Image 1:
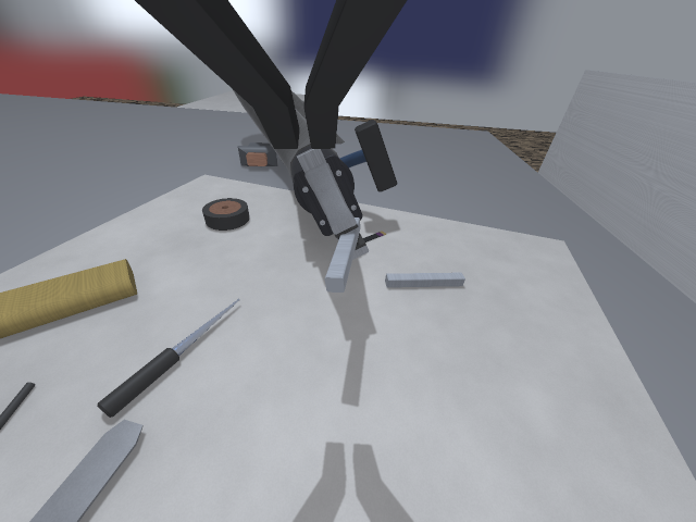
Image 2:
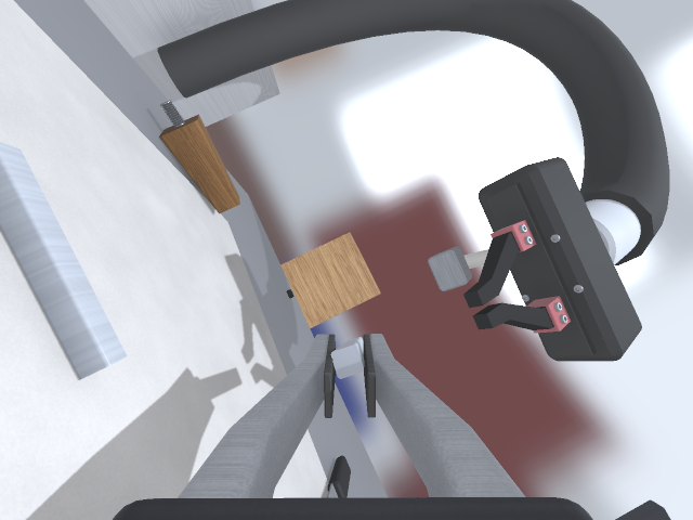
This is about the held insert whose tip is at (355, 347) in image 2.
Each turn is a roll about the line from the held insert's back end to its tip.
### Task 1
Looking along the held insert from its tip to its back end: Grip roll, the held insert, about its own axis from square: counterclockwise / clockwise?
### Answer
Clockwise
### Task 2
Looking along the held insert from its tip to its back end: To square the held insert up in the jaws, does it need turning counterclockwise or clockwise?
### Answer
Counterclockwise
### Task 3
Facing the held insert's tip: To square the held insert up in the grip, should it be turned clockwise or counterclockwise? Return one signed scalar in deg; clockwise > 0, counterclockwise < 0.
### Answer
-17.6
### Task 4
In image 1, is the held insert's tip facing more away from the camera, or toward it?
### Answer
Toward
